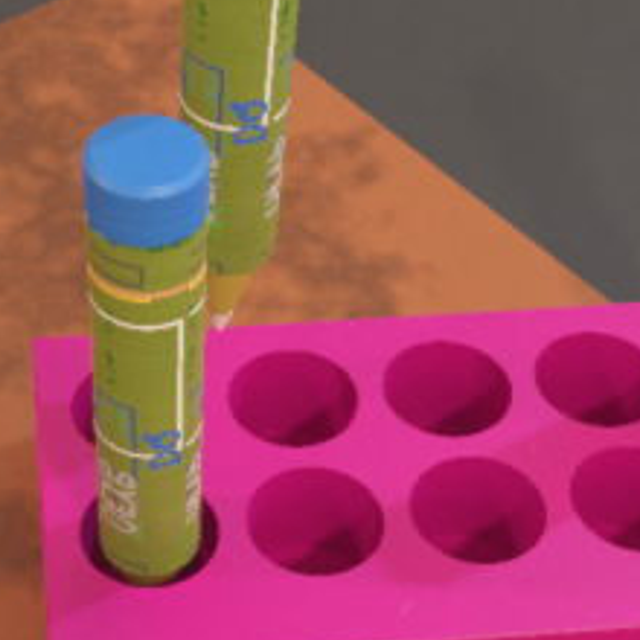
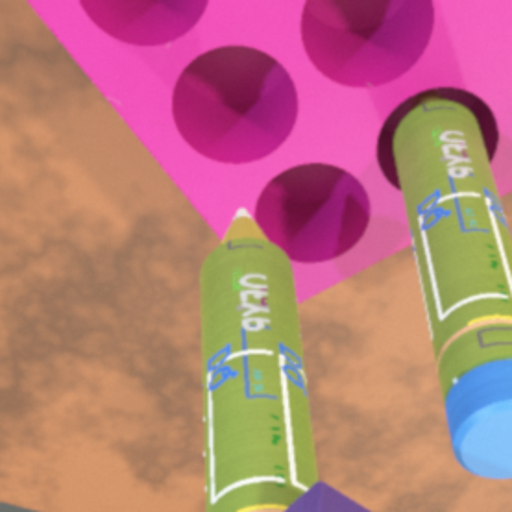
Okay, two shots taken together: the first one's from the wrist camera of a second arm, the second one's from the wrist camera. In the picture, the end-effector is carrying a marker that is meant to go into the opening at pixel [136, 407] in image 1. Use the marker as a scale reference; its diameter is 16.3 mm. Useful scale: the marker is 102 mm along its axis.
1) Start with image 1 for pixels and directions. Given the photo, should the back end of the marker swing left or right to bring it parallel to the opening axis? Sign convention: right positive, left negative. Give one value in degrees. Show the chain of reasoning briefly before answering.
Leading end at (219, 326)
50 mm back along its center line: (234, 96)
If it were straight, that would be at (228, 89)
The difference has a component of 5.7 px right
At about 6.7 px/mm, that's 5.7 / 6.7 = 0.9 mm
Its back end leans asin(0.9 / 50) = 1° that way, so its leading end points left
=> -1

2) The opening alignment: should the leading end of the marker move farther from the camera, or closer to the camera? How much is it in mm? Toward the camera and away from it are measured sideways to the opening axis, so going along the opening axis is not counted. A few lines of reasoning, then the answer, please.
Image 1: leading end at (219, 326), opening at (136, 407)
Image 2: leading end at (242, 212), opening at (312, 215)
Let g be the gap along the axis, d the offset away from image 1's camera, and s the offset to the right in image 1
s ≈ 14.2 mm
In image 1 it looks 13.7 mm out along the axis: 0.67 g + 0.74 d - 0.03 s = 13.7
In image 2 it looks -13.0 mm across the axis (right is positive): -0.94 d - 0.34 s = -13.0
Solving: g = 11.5 mm, d = 8.7 mm
=> Closer, 8.7 mm

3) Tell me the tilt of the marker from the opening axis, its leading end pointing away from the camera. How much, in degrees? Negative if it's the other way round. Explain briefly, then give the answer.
Leading end at (219, 326)
50 mm back along its center line: (234, 96)
If it were straight, that would be at (228, 89)
The difference has a component of 6.6 px closer to the camera
At about 4.23 px/mm, that's 6.6 / 4.23 = 1.6 mm
Its back end leans asin(1.6 / 50) = 2° that way, so its leading end points farther from the camera
=> 2
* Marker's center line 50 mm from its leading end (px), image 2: (255, 389)
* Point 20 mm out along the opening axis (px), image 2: (319, 277)
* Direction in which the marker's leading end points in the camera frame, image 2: [-0.06, -0.75, 0.66]
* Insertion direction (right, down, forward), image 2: [-0.04, -0.77, 0.64]
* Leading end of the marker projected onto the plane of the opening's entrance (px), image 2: (240, 177)
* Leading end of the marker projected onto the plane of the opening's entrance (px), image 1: (217, 372)

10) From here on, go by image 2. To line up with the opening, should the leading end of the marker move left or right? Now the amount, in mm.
Right, 13.5 mm

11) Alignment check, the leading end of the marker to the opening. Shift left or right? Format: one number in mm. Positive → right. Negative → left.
13.5

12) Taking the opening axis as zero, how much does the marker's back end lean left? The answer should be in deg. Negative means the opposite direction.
-1

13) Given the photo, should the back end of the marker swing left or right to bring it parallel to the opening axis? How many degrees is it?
Left, 1 deg
